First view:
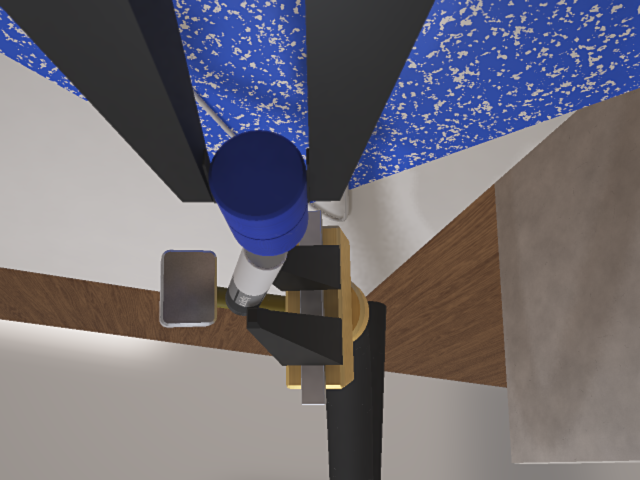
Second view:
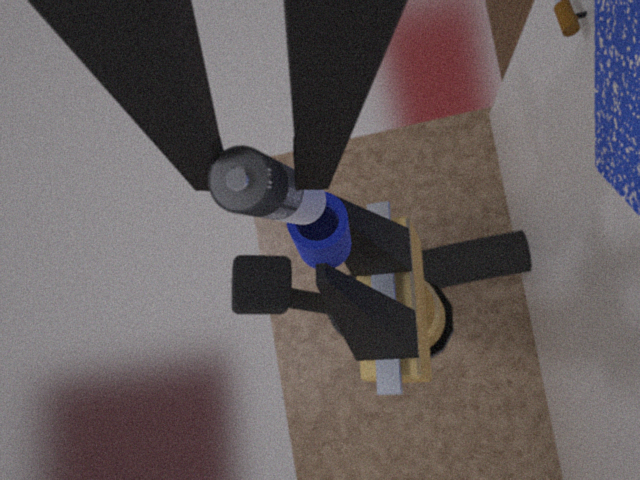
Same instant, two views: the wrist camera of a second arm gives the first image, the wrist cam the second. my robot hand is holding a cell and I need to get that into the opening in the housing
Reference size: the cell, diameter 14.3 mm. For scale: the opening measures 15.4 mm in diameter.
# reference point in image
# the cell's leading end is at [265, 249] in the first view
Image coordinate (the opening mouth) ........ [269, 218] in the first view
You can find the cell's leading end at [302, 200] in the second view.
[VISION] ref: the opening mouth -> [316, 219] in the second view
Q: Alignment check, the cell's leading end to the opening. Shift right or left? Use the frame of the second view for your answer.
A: Right

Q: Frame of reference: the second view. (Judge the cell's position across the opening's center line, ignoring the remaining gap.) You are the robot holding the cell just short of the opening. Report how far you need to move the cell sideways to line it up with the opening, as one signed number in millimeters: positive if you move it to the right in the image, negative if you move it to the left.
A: +2.4 mm

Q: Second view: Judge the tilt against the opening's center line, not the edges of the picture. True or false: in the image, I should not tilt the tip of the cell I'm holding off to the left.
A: False

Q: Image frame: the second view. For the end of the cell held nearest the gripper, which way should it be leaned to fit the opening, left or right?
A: right

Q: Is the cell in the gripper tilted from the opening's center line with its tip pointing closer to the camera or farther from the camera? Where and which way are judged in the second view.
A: Farther

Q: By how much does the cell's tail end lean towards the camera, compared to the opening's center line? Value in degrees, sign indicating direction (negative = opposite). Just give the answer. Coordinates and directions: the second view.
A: 13

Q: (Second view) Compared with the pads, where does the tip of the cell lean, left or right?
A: Right

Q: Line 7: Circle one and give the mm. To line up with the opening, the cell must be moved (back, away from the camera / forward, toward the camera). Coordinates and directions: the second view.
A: Back, away from the camera, 2.7 mm

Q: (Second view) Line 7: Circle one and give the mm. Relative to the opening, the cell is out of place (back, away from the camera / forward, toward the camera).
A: Forward, toward the camera, 2.7 mm
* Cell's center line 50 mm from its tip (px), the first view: [243, 298]
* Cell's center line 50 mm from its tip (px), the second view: [238, 179]
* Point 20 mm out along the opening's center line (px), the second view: [310, 198]
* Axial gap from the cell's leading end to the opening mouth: 26.6 mm
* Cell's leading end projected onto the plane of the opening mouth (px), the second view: [312, 228]
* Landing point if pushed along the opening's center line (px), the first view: [257, 223]

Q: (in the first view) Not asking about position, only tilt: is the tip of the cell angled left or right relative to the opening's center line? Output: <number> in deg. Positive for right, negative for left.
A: 17

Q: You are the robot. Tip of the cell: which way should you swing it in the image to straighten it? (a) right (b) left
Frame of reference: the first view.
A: b
